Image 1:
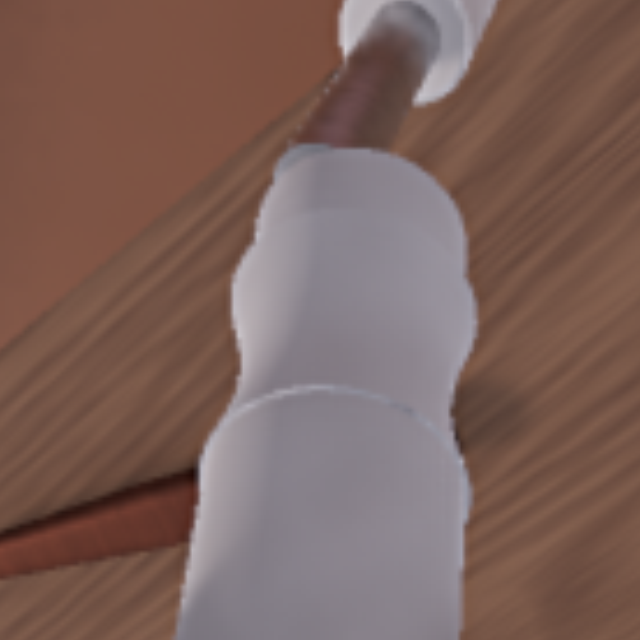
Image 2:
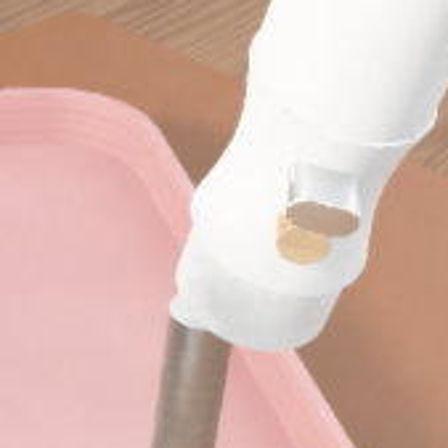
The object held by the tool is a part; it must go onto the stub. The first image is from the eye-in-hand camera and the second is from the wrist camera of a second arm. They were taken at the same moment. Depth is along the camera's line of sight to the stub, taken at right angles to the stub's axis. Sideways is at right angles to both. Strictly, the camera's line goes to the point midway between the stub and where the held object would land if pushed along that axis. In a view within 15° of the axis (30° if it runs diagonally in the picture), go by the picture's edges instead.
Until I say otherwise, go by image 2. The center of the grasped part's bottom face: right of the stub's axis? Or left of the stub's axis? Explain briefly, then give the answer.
Leading end at x=252, y=293, stub at x=203, y=310
Gap along the axis ≈ 3.7 mm
Pushed straight on, it lands at x=247, y=322
Its miss has a component of 45.3 px right
Scale that way ≈ 9.59 px/mm
Offset = 45.3 / 9.59 = 4.7 mm
=> right
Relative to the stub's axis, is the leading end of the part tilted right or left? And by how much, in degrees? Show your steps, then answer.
Leading end at x=252, y=293
30 mm back along its center line: x=347, y=72
If it were straight, that would be at x=296, y=30
The difference has a component of 55.6 px right
At about 10.76 px/mm, that's 55.6 / 10.76 = 5.2 mm
Its back end leans asin(5.2 / 30) = 10° that way, so its leading end points left
=> left, 10°
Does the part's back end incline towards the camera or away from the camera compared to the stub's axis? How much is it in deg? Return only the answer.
towards, 10°
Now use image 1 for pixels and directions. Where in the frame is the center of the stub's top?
x=318, y=188
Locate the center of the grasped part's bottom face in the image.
x=362, y=239
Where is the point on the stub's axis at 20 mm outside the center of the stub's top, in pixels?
x=260, y=288
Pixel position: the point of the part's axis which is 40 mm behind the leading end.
x=323, y=608
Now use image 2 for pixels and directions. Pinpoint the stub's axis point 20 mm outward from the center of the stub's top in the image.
x=228, y=143
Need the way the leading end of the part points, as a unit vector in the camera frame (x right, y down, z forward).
[-0.33, 0.72, 0.61]
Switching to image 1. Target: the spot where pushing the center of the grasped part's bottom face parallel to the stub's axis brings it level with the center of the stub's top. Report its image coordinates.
x=371, y=222
